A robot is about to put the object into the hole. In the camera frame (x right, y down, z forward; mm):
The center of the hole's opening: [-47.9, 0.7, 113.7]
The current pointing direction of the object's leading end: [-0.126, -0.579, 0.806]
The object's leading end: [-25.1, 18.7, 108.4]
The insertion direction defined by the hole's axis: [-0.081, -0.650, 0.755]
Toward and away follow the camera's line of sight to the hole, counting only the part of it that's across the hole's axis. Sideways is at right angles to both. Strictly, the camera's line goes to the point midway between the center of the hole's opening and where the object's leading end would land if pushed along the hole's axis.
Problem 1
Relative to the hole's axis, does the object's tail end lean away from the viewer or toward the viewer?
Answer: toward
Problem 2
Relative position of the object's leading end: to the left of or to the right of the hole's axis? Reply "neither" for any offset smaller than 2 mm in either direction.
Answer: right
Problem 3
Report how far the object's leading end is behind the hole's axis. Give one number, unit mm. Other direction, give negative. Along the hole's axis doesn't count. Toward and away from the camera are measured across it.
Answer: 2.0
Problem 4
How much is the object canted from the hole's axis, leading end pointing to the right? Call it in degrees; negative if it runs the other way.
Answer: -1
